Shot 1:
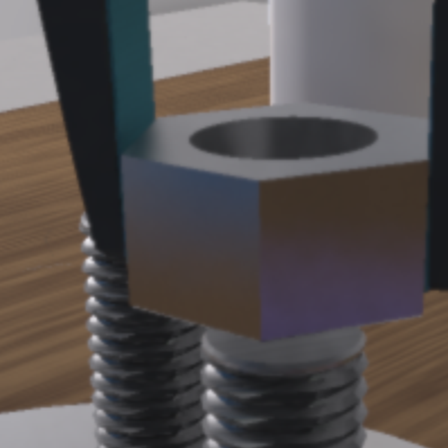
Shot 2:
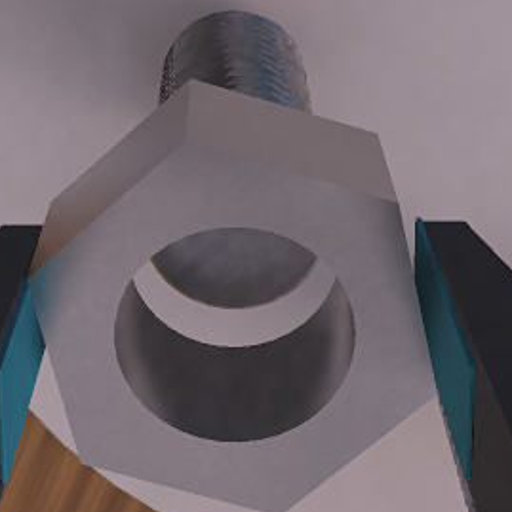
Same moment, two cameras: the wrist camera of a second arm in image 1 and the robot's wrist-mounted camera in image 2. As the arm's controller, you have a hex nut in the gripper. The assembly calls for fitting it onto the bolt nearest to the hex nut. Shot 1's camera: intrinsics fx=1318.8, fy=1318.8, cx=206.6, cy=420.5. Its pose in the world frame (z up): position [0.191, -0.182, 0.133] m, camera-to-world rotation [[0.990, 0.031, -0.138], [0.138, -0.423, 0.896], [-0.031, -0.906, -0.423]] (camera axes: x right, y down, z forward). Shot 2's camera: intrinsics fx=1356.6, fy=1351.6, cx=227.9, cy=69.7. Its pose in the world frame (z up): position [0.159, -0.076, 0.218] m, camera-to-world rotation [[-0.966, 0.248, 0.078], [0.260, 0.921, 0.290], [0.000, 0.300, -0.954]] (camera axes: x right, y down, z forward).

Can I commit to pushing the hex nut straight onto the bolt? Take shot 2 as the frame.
Yes. It's lined up and straight, so slide it straight on.
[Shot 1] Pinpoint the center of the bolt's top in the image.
(283, 333)
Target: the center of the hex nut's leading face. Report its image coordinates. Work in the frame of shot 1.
(284, 284)
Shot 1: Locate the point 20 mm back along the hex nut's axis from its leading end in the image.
(283, 139)
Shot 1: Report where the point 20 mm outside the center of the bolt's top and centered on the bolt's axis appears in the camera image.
(282, 194)
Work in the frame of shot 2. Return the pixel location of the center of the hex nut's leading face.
(233, 252)
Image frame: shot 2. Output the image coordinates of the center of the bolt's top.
(235, 227)
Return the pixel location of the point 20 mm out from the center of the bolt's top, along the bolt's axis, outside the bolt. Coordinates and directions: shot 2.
(236, 303)
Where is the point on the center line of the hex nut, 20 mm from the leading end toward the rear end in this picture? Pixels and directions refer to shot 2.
(234, 335)
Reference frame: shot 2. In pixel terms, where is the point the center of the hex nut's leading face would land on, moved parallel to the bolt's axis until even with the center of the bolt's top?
(233, 226)
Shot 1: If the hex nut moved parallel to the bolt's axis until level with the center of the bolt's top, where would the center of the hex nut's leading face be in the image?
(284, 334)
